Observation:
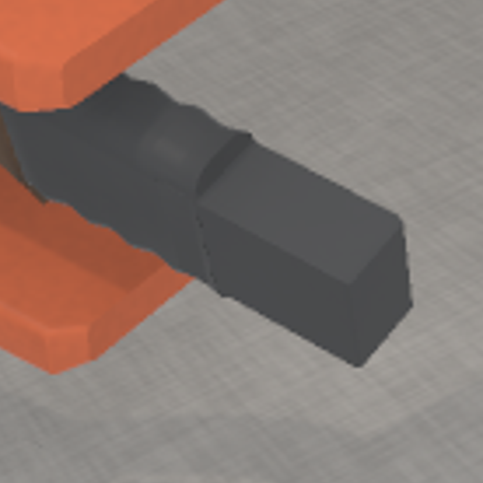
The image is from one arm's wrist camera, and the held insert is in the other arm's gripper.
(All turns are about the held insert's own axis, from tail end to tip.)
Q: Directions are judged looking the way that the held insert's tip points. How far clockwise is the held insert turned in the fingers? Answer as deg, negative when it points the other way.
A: 13

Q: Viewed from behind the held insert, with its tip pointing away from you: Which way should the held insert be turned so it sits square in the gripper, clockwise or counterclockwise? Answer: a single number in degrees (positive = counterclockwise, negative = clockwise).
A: 13

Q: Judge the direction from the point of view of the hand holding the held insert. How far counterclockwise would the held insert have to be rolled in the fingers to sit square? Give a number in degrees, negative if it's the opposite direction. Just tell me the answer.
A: 13

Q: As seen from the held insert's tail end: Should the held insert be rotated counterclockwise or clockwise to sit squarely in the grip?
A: Counterclockwise
